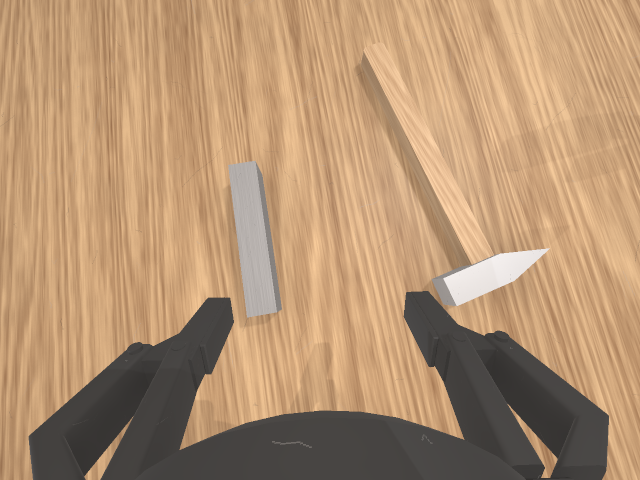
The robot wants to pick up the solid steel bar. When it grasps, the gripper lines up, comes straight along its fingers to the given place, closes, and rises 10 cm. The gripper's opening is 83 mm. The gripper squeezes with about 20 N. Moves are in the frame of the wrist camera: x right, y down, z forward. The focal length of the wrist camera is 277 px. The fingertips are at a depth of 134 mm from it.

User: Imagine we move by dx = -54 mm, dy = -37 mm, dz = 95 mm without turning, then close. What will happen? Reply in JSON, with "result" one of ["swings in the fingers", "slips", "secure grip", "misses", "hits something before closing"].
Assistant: {"result": "secure grip"}
